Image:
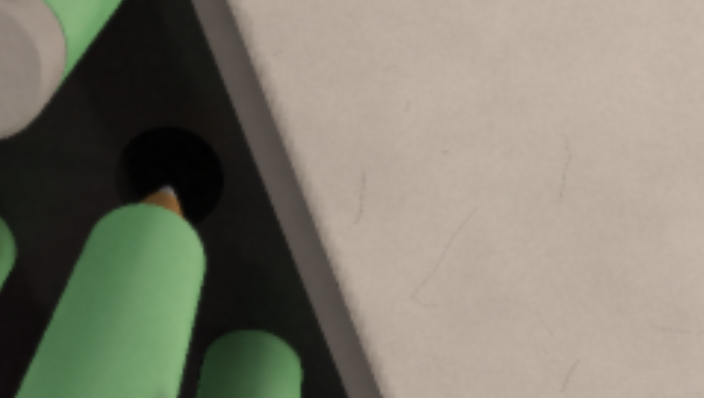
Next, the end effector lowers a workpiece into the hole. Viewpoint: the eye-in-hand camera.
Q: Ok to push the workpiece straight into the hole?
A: Yes. It's lined up and straight, so guide it straight in.
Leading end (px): x=167, y=191
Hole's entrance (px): x=169, y=178
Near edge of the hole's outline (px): x=185, y=129
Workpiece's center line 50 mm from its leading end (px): x=126, y=315
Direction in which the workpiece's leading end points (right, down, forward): [0.16, -0.29, 0.94]
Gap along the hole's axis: 6.2 mm
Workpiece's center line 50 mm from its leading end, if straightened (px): x=126, y=315
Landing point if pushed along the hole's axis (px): x=171, y=180
